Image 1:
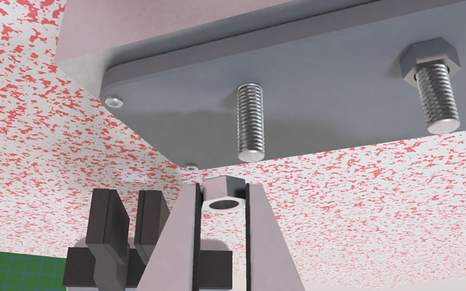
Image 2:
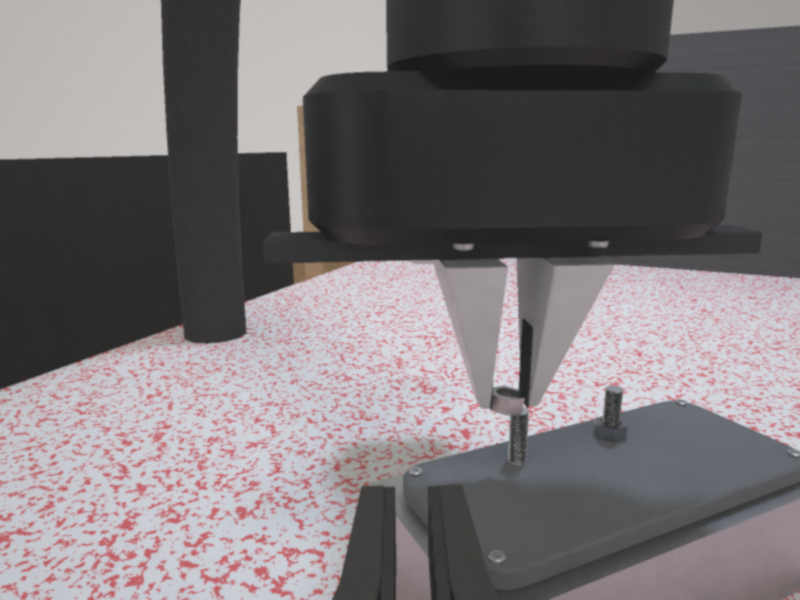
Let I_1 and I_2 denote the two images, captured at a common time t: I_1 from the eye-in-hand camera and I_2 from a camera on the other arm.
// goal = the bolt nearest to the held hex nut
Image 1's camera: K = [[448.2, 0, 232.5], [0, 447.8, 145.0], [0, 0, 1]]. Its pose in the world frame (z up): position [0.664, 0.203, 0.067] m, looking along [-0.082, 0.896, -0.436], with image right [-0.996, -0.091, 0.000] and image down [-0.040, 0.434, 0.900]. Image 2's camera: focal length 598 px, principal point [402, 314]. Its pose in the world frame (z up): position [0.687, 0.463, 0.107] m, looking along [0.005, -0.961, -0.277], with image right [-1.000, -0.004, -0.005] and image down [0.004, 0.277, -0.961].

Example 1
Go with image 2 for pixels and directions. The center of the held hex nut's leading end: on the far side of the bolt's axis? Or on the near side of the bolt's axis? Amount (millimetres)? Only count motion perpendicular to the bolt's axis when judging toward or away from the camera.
7.7 mm to the near side
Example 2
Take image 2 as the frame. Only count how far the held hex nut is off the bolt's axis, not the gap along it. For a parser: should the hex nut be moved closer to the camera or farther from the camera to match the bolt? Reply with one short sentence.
It should be moved farther from the camera.
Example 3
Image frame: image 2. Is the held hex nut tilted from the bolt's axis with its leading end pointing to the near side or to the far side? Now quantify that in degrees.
1° to the near side
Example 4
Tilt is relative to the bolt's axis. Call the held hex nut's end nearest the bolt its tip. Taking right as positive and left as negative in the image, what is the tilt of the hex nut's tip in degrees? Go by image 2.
-5°
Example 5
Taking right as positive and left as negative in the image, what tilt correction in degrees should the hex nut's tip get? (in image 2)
5°
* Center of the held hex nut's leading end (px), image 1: [222, 183]
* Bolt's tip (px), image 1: [251, 157]
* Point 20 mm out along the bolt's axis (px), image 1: [252, 248]
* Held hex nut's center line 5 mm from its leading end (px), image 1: [224, 204]
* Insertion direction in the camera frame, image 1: [0.00, -0.90, 0.44]
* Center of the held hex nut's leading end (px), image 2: [504, 408]
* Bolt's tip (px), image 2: [519, 410]
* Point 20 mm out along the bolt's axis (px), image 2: [523, 349]
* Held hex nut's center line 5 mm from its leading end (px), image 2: [507, 392]
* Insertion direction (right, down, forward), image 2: [0.00, 0.96, 0.28]
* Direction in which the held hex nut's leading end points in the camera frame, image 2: [-0.08, 0.96, 0.27]
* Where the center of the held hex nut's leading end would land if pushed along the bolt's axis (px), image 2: [504, 420]
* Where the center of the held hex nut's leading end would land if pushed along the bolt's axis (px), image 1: [222, 168]
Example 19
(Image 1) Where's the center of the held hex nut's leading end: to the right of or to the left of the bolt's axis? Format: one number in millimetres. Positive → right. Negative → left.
-6.5
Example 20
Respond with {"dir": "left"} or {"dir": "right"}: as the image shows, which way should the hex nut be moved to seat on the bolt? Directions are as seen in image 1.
{"dir": "right"}
